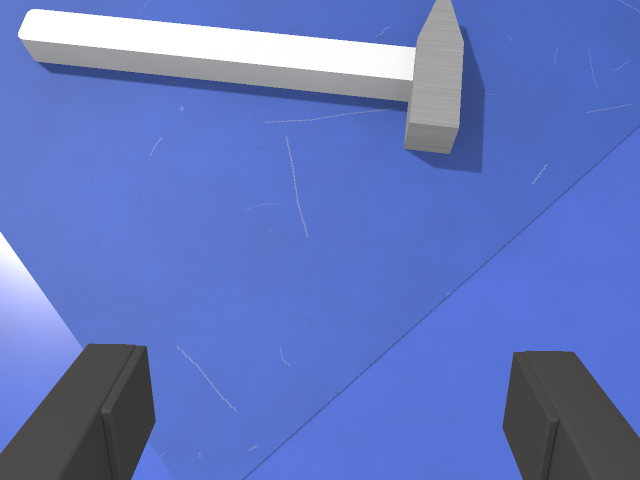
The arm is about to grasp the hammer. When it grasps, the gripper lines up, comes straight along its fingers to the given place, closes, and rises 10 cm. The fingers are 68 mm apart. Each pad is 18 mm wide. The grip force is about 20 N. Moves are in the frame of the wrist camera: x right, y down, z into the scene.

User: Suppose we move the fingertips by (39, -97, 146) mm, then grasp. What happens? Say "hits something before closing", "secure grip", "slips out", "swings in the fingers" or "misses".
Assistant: secure grip

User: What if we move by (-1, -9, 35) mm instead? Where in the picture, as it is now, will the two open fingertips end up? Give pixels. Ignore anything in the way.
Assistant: (188, 313) and (459, 317)

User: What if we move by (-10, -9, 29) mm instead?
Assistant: (145, 315) and (428, 320)
